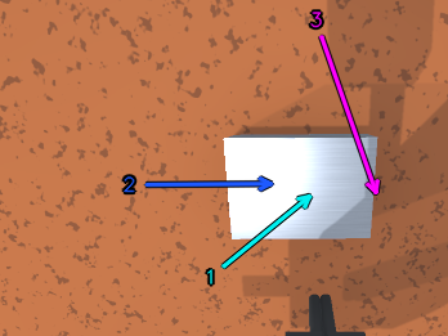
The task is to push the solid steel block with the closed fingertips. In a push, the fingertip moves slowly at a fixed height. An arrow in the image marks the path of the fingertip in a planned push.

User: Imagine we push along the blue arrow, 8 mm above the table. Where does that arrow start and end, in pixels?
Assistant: From [146, 184] to [270, 183]

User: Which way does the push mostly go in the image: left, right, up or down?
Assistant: right

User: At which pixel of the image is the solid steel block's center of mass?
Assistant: [300, 185]

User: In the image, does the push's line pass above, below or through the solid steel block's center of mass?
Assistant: Through it

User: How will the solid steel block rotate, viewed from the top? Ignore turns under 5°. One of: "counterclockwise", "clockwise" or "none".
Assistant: none
